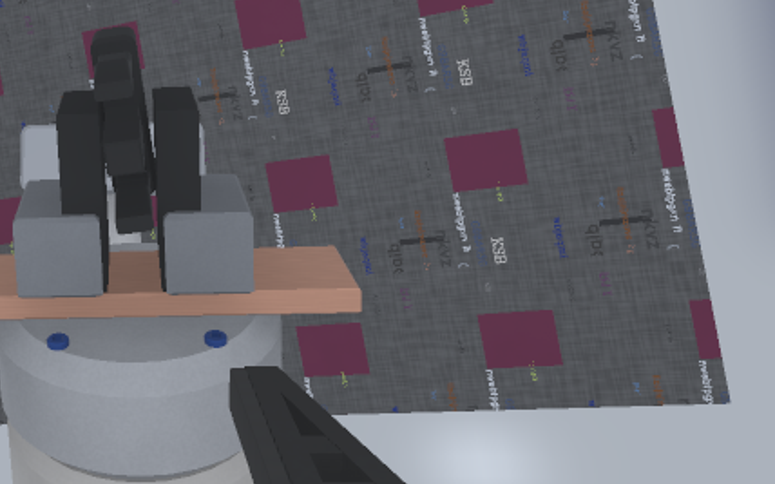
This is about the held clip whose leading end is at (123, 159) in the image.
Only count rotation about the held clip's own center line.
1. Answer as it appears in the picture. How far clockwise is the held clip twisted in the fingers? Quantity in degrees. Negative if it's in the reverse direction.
-6
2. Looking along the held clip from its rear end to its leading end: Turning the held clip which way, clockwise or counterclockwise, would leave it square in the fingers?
counterclockwise
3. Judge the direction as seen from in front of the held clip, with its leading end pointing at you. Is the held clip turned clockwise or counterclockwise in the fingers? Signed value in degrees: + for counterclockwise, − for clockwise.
6
